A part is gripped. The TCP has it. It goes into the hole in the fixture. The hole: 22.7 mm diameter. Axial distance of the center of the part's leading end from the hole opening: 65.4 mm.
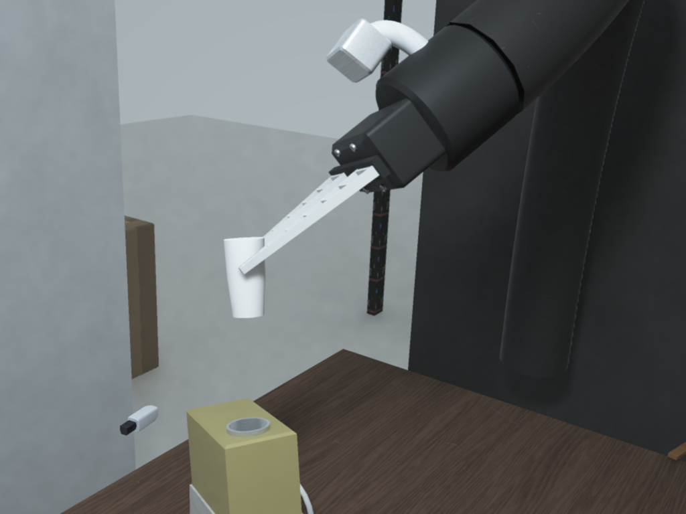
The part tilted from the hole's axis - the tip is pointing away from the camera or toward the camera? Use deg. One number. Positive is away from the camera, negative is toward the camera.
-3
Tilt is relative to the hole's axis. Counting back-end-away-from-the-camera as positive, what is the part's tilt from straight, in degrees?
3 degrees
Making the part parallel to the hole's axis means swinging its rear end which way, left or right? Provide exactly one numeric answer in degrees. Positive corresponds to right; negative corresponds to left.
-1
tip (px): [248, 315]
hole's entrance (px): [248, 424]
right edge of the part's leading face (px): [264, 314]
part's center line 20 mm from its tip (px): [246, 281]
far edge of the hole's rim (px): [247, 418]
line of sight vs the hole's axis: 71°
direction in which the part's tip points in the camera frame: [0.05, 1.00, 0.08]
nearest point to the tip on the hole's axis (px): [240, 316]
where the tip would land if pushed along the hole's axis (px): [256, 423]
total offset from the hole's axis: 5 mm
